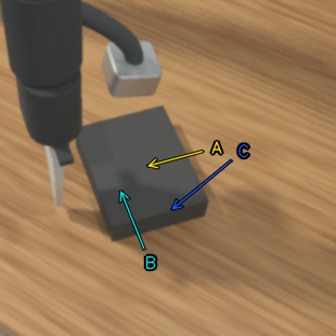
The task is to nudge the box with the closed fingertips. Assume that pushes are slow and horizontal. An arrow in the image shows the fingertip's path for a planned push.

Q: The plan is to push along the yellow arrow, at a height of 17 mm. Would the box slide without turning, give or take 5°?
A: Yes.
